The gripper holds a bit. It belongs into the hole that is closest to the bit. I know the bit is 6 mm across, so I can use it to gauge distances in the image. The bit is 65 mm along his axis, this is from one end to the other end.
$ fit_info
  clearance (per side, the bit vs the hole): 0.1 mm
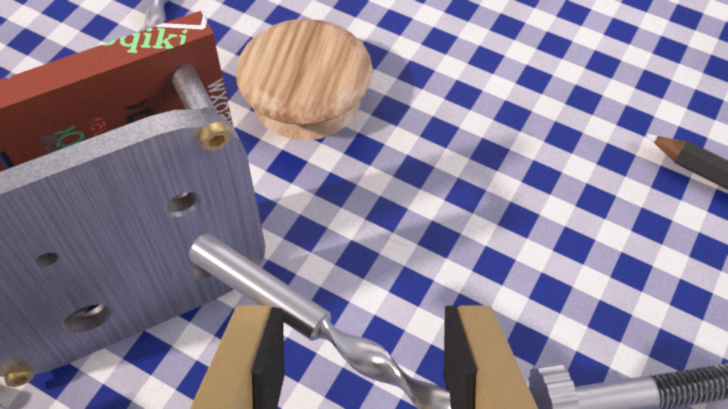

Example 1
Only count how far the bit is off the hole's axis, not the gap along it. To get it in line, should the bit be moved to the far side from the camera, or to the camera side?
To the far side from the camera, 4.1 mm.
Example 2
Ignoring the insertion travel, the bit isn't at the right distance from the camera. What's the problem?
It's too close to the camera.
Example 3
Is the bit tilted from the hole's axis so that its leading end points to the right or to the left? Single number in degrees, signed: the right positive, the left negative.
-28
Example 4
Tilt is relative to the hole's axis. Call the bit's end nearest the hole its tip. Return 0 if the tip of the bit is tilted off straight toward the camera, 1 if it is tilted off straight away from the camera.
0
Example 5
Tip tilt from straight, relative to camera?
2° toward the camera.
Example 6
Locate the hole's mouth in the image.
(182, 204)
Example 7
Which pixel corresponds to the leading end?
(197, 245)
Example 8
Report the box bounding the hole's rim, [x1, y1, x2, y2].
[167, 194, 197, 214]
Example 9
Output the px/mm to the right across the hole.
5.1
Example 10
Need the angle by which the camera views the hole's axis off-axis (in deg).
56°
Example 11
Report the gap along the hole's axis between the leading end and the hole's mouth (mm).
12.7 mm
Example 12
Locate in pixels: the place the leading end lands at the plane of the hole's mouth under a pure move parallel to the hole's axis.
(174, 195)
